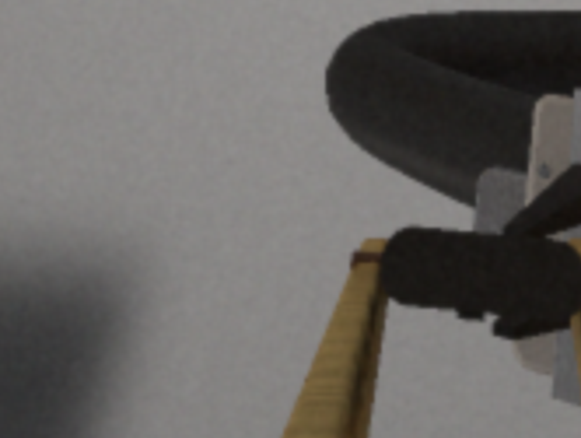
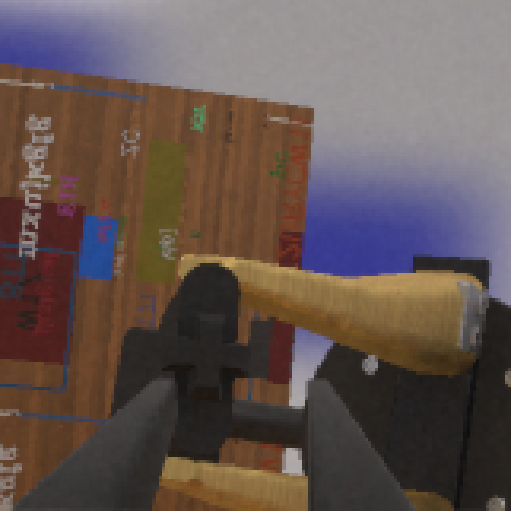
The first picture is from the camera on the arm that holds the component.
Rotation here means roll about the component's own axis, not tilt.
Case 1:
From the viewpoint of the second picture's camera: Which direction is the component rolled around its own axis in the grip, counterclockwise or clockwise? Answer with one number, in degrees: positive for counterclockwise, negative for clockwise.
4.1
